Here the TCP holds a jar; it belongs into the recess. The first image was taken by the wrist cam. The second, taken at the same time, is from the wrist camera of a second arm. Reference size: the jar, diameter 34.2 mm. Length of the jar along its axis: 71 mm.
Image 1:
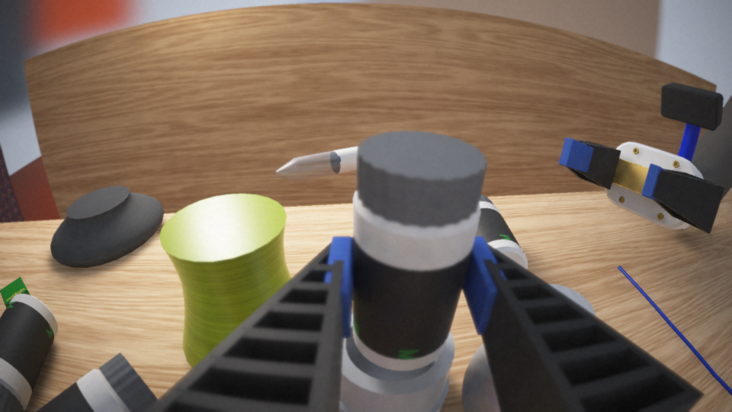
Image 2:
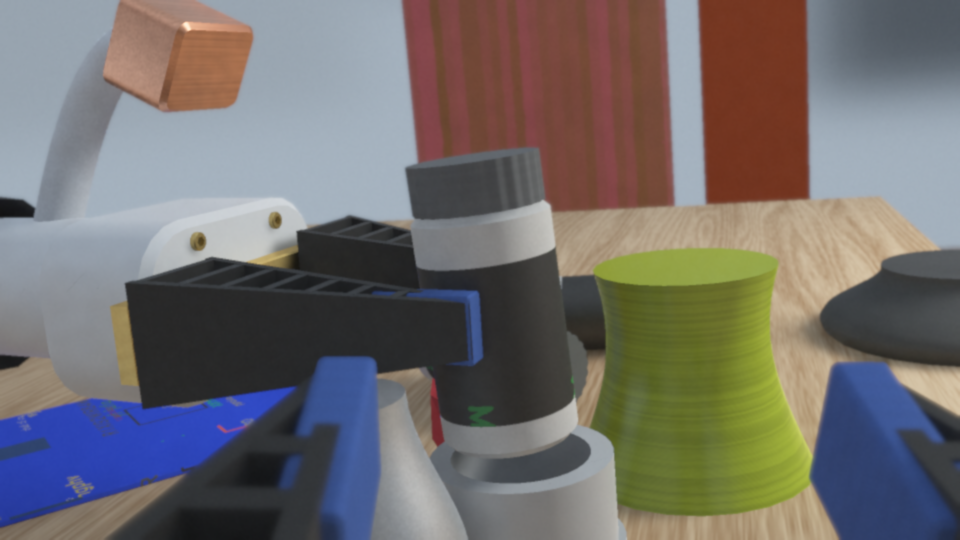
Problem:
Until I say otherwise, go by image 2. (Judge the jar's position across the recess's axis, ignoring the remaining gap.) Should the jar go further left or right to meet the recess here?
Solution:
right
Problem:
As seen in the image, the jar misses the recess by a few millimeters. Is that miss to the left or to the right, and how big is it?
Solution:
To the left, 2 mm
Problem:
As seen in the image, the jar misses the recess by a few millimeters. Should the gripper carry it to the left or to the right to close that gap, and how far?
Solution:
To the right, 2 mm
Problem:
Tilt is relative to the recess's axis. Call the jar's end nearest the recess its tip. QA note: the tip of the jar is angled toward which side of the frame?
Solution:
Right
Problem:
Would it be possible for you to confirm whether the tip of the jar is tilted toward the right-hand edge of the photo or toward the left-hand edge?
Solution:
It is tilted toward the right-hand edge.
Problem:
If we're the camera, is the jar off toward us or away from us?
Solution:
toward us
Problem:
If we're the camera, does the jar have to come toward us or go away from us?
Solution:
away from us
